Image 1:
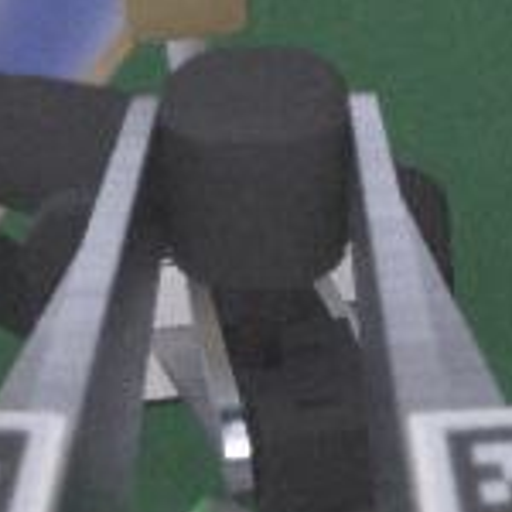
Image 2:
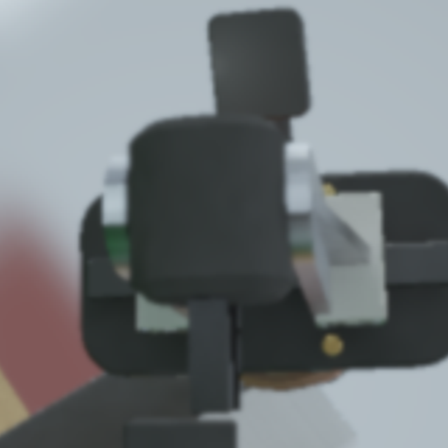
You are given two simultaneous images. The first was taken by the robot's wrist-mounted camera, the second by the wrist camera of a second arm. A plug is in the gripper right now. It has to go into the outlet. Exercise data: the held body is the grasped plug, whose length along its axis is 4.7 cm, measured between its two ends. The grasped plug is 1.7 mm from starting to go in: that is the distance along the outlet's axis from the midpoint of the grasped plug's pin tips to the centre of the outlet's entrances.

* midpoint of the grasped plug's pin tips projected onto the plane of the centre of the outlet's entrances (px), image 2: [217, 423]
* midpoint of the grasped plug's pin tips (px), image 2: [217, 413]
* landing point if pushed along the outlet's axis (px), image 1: [262, 348]
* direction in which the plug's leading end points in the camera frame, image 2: [0.03, 1.00, -0.02]
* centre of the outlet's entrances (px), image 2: [182, 421]
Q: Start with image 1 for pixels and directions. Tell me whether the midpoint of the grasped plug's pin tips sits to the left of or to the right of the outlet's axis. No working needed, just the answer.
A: left
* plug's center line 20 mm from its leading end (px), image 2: [214, 292]
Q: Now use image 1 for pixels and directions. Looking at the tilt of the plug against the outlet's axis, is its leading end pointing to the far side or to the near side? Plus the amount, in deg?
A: 1° to the near side
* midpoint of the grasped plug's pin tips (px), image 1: [261, 340]
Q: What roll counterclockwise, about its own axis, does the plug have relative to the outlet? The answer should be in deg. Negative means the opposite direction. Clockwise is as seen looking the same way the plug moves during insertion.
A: -10
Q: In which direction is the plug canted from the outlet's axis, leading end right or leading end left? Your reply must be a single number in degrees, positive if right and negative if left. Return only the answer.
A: -2
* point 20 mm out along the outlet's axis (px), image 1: [304, 276]
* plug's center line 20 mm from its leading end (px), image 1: [258, 240]
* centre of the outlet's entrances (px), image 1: [308, 375]
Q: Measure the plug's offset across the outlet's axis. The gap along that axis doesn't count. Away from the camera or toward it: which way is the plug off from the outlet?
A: away
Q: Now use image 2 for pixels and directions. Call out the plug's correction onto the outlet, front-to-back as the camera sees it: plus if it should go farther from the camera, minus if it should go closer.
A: +8 mm
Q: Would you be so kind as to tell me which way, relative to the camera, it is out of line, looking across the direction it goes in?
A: Toward the camera
